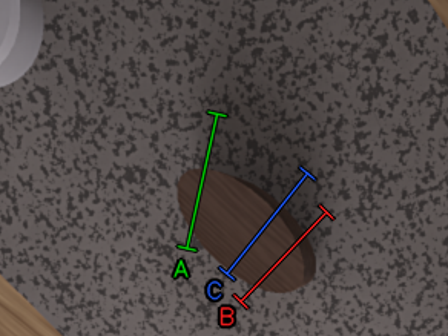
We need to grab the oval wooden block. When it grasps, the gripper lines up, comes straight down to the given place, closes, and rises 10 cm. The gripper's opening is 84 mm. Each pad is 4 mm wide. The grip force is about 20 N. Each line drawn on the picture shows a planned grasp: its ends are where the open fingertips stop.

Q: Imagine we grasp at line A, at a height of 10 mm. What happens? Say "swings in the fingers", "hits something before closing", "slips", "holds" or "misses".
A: slips
